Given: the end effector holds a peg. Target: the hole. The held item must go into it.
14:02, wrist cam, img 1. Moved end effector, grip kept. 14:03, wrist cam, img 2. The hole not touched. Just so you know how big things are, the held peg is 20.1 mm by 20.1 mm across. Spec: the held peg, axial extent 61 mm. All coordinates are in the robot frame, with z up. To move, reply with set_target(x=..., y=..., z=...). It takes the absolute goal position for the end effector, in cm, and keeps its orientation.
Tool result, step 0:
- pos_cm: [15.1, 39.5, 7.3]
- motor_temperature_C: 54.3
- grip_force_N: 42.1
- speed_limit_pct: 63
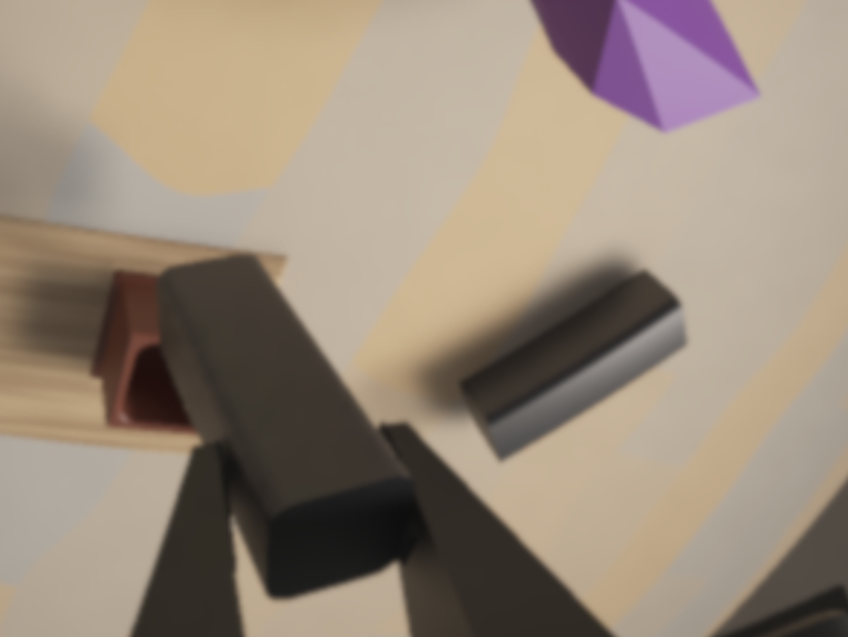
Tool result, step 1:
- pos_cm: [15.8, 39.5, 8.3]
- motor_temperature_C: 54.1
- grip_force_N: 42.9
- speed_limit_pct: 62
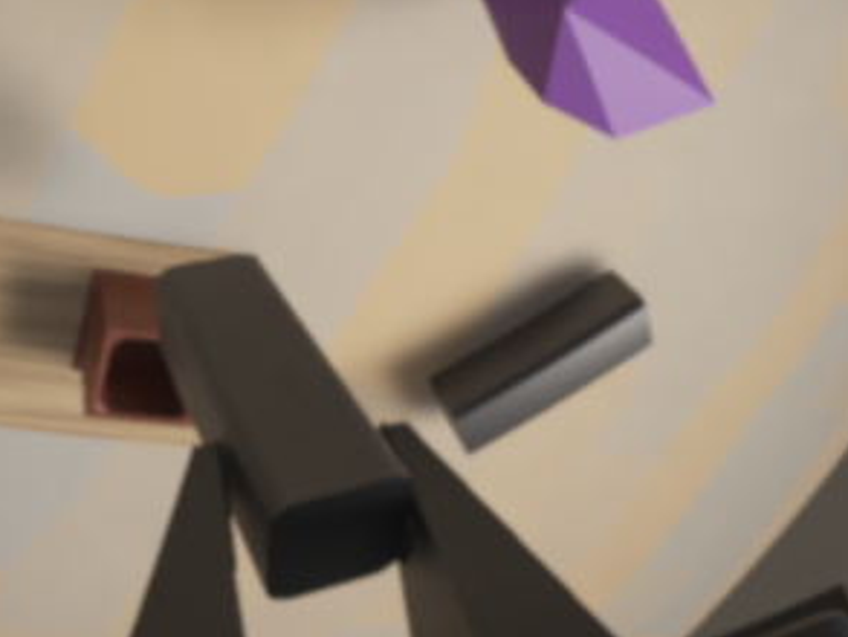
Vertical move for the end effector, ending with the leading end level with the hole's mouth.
set_target(x=15.8, y=39.5, z=6.6)
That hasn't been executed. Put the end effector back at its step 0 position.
set_target(x=15.1, y=39.5, z=7.3)
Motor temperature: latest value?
54.1 C
